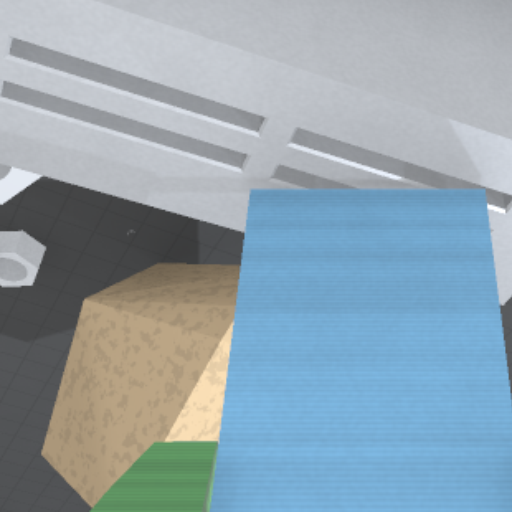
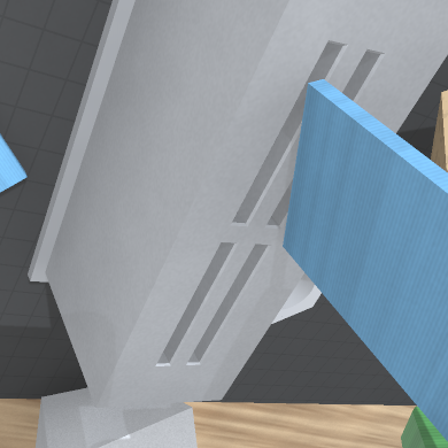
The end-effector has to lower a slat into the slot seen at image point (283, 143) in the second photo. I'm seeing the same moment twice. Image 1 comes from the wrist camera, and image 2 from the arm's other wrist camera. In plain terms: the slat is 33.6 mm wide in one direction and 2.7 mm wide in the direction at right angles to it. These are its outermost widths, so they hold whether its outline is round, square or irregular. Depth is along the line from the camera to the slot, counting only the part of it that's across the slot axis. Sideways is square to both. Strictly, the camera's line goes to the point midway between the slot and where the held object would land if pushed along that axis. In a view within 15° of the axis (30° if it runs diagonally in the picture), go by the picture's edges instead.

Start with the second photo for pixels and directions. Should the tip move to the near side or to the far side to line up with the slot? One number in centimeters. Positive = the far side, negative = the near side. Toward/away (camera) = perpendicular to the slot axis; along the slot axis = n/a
-0.60
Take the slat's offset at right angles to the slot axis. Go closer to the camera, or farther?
Closer.
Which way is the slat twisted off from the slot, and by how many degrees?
Counterclockwise, 23°
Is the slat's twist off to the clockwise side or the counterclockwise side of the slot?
counterclockwise
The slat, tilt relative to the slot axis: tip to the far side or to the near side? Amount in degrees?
1° to the far side
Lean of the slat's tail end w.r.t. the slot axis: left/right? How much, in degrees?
1° right
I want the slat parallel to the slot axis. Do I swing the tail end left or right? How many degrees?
1° left
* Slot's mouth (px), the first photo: (405, 172)
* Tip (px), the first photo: (367, 194)
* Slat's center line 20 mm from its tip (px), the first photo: (367, 310)
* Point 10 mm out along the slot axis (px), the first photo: (406, 225)
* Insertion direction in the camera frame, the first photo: [0.02, -0.68, 0.74]
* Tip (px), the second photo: (300, 170)
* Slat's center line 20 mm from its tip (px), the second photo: (371, 241)
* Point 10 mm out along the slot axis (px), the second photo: (316, 176)
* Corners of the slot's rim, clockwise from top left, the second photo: (329, 43), (344, 47), (246, 224), (233, 223)
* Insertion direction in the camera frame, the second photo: [-0.29, -0.66, 0.69]
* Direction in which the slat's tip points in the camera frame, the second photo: [-0.30, -0.64, 0.71]
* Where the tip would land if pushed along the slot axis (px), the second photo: (295, 165)
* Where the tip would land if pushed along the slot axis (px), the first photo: (368, 185)
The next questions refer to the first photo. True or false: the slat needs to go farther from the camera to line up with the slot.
False
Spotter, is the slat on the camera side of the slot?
No
